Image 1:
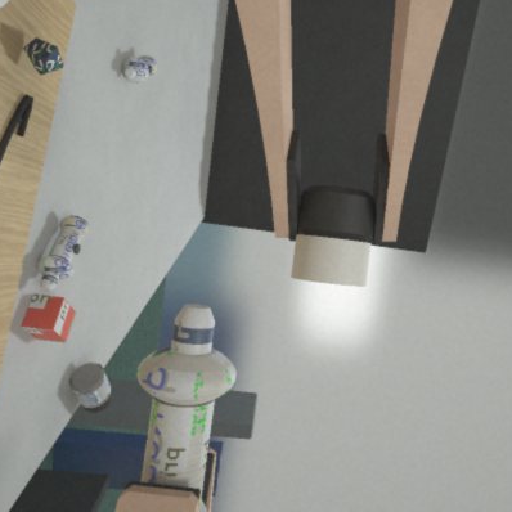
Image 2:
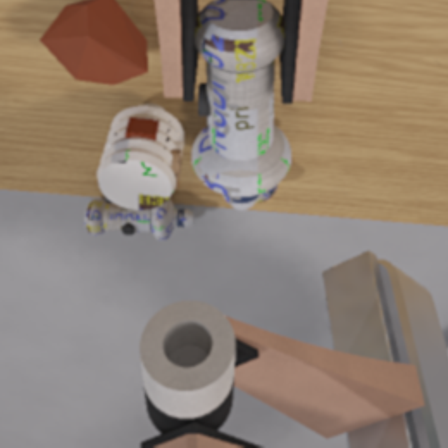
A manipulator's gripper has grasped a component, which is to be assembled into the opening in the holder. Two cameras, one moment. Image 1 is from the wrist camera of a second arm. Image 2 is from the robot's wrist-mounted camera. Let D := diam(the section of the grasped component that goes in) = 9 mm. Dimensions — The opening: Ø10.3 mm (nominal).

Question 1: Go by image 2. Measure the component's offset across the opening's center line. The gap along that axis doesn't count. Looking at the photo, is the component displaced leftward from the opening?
No
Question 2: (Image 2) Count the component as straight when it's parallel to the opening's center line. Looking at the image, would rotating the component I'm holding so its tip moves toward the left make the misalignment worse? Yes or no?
No
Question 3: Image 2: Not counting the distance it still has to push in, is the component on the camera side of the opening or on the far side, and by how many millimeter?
On the far side, 30.1 mm.
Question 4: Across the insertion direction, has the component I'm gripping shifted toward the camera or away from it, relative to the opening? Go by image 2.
It has shifted away from the camera.
